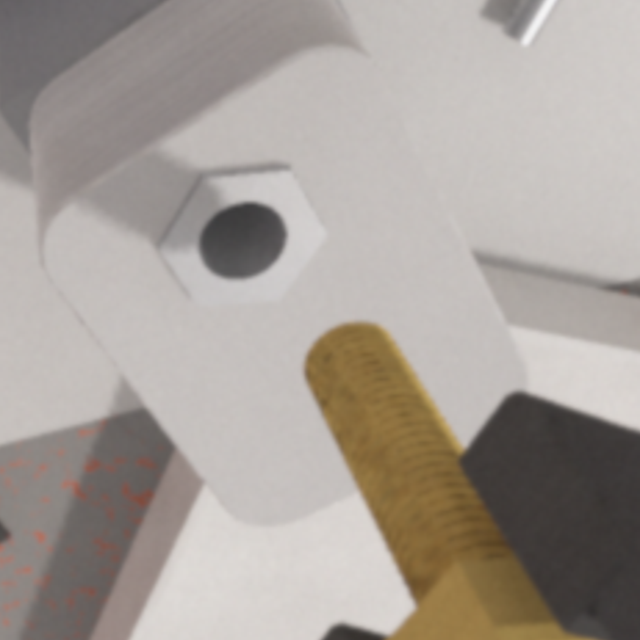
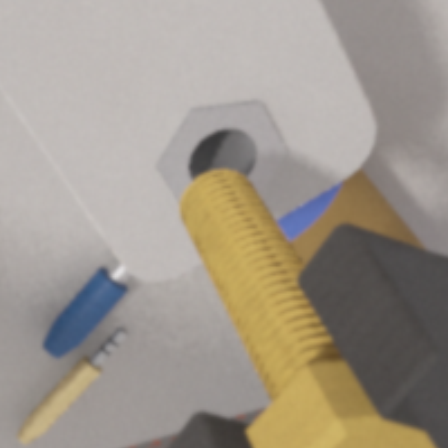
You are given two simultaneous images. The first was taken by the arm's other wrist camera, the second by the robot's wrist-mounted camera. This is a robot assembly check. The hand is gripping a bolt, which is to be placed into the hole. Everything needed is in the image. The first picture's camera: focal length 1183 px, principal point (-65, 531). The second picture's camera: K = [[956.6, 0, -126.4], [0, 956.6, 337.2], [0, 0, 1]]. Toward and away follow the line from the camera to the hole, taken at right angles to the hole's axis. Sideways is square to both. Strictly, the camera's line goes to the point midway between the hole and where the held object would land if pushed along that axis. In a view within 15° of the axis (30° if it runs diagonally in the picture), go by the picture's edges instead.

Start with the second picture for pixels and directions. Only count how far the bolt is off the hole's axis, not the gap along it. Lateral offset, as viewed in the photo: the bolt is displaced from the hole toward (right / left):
Left

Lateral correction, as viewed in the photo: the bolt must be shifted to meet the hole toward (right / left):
Right

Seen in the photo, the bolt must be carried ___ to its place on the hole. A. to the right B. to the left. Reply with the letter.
A

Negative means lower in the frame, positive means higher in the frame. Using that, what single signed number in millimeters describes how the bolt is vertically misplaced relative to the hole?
+2.9 mm

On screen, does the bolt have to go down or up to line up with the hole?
Down

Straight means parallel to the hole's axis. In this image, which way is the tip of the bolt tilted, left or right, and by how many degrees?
Right, 2 degrees

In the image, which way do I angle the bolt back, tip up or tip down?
Tip down
